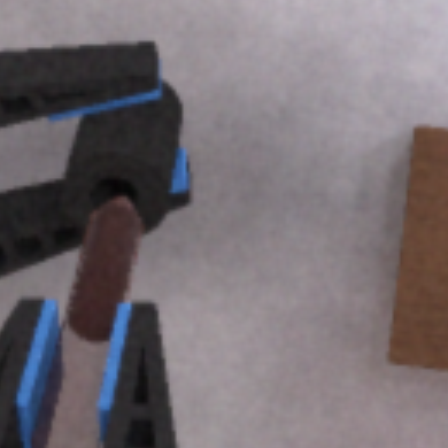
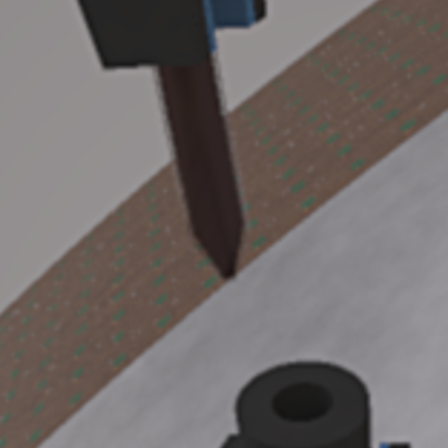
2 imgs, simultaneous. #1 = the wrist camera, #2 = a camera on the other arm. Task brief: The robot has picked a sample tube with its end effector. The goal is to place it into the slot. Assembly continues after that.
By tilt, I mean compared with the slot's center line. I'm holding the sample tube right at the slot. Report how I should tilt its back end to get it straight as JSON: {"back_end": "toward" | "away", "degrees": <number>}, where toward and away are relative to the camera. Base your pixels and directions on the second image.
{"back_end": "toward", "degrees": 3}
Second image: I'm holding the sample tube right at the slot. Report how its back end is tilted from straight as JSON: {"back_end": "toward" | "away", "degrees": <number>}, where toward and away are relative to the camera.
{"back_end": "away", "degrees": 3}
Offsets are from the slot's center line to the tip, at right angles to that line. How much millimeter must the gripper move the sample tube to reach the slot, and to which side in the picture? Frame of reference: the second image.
9 mm to the right
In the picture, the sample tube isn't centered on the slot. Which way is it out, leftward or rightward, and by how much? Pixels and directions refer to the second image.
Leftward, 9 mm
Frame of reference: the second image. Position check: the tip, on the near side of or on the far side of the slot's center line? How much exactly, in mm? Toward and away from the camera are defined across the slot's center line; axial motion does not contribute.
Far side, 9 mm
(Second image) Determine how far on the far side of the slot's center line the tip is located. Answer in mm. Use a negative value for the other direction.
9
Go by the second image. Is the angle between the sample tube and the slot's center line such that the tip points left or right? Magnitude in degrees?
Right, 5°
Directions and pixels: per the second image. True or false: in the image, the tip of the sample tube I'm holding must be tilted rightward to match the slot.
False
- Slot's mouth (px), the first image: (114, 197)
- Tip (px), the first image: (121, 201)
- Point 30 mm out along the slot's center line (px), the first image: (91, 306)
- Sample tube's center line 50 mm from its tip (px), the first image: (75, 398)
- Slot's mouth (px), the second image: (302, 401)
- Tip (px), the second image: (229, 279)
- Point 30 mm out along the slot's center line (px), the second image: (287, 223)
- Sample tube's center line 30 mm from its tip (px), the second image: (188, 84)
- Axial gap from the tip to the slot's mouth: 17 mm
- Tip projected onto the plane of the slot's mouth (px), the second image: (241, 371)
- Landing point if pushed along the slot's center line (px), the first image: (133, 145)
